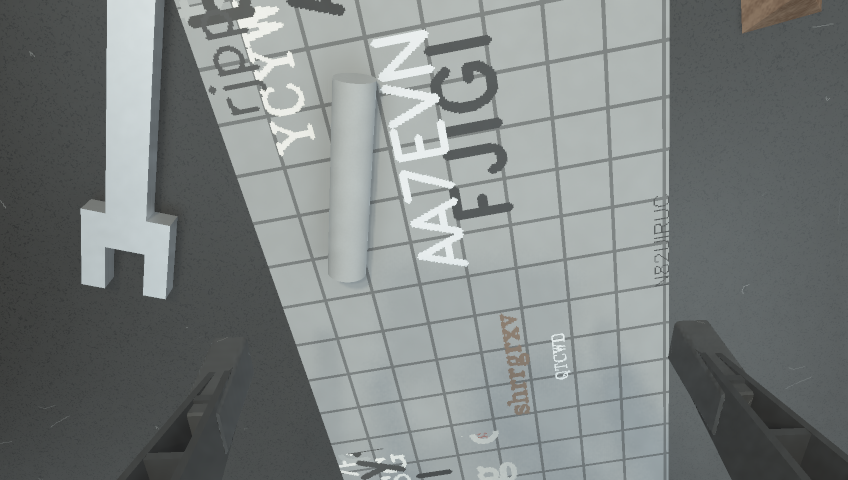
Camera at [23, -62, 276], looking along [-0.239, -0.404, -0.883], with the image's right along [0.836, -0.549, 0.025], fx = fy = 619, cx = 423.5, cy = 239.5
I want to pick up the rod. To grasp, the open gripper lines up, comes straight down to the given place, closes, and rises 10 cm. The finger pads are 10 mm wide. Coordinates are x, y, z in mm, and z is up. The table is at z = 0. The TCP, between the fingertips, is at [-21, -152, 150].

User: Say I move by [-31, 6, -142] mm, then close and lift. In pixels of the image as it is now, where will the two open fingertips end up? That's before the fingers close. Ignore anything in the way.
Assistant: [259, 183] and [489, 175]

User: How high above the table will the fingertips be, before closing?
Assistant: 8 mm

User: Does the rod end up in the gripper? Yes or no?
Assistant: Yes

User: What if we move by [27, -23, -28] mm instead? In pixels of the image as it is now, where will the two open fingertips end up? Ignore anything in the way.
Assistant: [391, 306] and [746, 293]

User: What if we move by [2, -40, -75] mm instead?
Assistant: [366, 297] and [642, 287]
